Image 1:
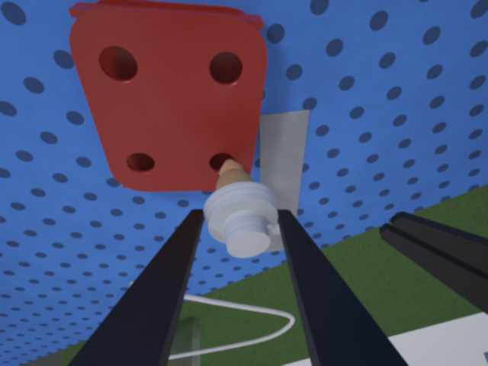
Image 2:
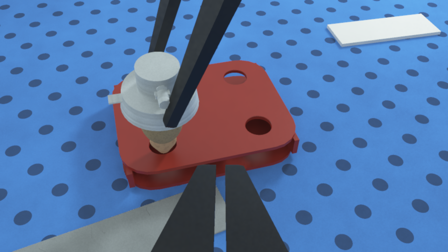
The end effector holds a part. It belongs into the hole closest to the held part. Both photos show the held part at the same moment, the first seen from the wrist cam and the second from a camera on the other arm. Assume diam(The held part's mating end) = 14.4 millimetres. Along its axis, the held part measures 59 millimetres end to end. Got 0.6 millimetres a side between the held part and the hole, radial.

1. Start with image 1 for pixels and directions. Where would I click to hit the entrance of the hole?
[222, 163]
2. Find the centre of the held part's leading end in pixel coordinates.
[229, 163]
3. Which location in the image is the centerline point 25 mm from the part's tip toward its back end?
[236, 192]
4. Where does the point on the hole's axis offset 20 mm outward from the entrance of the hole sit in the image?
[224, 186]
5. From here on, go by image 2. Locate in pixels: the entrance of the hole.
[162, 143]
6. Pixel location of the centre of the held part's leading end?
[163, 148]
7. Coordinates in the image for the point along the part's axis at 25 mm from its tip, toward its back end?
[161, 118]
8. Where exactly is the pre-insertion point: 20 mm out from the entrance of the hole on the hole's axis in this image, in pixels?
[159, 117]
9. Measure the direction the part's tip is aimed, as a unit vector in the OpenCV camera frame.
[-0.06, 0.66, 0.75]
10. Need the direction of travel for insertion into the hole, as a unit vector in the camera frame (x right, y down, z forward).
[-0.02, 0.71, 0.70]
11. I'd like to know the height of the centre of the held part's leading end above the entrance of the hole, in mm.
0
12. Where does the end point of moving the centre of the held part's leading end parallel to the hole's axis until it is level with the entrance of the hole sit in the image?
[163, 149]
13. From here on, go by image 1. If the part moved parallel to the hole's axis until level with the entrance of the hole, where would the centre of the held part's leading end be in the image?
[229, 163]
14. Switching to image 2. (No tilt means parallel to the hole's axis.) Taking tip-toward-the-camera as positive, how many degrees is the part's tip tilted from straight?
-4.2 degrees
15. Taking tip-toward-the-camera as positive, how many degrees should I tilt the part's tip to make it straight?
4.2 degrees
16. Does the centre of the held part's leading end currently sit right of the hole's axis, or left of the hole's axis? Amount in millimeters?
0 mm
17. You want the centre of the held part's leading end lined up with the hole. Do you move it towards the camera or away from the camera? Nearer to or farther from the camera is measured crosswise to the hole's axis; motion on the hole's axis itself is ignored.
away
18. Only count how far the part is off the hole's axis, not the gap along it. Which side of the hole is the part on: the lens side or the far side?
the lens side
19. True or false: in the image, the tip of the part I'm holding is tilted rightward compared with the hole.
False
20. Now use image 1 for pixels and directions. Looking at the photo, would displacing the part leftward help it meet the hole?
Yes
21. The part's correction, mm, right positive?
-4 mm
